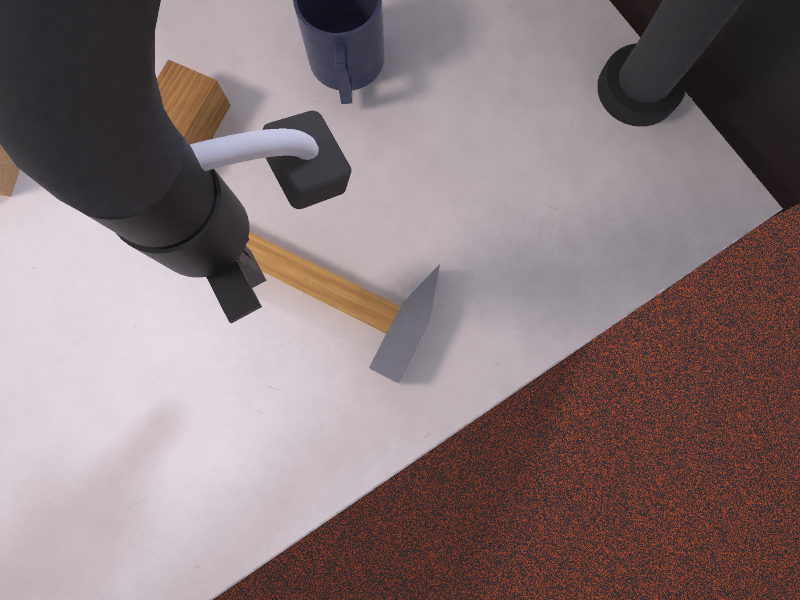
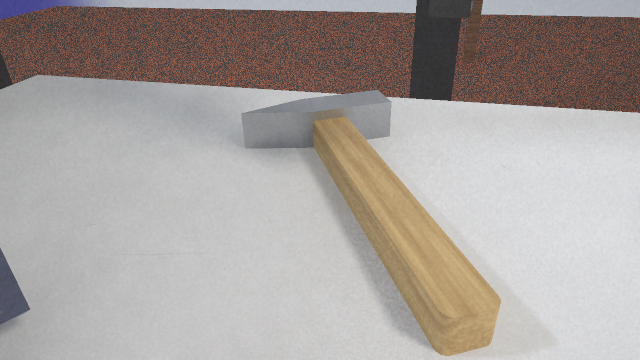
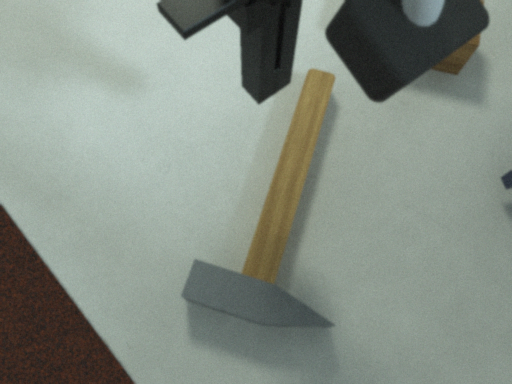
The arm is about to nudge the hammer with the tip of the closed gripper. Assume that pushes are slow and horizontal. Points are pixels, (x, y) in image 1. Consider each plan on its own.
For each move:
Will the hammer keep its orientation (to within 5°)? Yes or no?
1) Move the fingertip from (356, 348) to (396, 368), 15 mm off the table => No
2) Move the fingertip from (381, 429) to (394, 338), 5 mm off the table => Yes
